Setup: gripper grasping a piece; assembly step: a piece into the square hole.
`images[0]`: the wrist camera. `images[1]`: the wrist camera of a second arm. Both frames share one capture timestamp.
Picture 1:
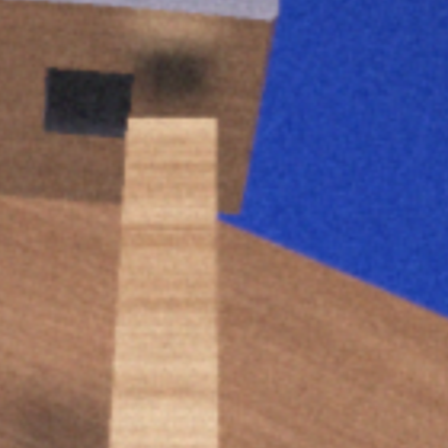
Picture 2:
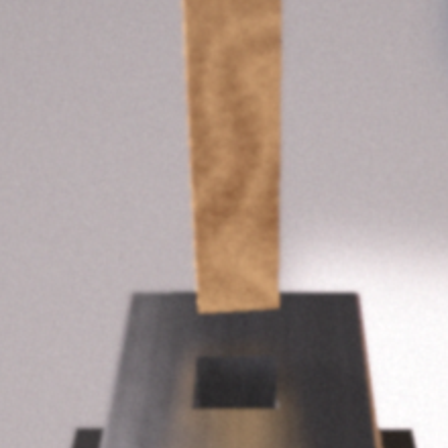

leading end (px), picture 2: (235, 290)

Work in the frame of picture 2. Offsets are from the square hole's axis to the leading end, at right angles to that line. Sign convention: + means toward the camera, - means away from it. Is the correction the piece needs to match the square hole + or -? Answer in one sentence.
The correction is +.

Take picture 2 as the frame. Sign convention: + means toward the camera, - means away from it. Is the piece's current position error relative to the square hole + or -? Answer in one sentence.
The error is -.
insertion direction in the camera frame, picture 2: [0.00, 0.72, 0.70]
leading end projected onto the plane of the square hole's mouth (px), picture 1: (173, 110)
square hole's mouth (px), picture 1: (87, 103)
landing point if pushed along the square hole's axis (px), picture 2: (236, 332)
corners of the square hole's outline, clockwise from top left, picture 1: (46, 67), (134, 74), (127, 139), (42, 132)

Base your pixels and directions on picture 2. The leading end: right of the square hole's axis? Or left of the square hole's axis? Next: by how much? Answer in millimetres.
0 mm
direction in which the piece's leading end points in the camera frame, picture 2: [0.00, 0.72, 0.70]
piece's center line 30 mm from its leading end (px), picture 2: (230, 53)

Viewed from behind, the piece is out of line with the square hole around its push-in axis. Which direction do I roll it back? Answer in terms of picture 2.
Clockwise

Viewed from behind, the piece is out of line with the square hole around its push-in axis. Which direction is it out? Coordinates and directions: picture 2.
Counterclockwise
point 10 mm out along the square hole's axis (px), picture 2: (233, 312)

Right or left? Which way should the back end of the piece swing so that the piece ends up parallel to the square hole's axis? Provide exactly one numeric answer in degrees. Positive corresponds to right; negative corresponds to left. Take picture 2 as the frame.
0
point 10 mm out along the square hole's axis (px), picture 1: (81, 163)
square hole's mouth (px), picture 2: (235, 381)

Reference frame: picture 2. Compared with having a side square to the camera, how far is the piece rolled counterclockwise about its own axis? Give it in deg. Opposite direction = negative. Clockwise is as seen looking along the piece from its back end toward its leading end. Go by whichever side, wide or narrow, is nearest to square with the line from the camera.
4
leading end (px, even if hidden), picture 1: (172, 147)
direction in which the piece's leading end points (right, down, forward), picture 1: [0.01, -0.83, 0.55]

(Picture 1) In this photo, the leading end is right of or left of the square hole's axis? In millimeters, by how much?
right, 10 mm

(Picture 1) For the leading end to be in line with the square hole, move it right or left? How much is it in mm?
left, 10 mm
